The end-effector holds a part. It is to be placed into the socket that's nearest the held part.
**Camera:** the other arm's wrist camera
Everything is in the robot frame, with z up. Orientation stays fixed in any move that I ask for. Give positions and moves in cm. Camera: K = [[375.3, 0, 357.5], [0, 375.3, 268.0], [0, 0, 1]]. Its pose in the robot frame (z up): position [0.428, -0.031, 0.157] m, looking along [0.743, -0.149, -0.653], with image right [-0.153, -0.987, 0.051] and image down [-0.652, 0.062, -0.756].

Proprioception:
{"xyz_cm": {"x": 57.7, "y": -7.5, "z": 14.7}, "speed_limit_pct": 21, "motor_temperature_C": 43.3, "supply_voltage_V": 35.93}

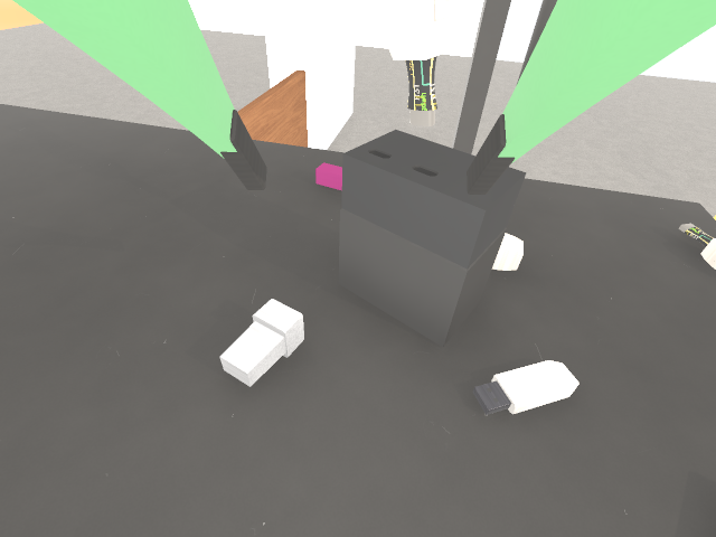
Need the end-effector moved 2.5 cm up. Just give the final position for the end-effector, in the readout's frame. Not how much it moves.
{"x": 57.7, "y": -7.5, "z": 17.2}
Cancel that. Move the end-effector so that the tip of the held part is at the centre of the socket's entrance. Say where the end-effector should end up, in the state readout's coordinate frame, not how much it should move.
{"x": 57.9, "y": -8.0, "z": 12.6}
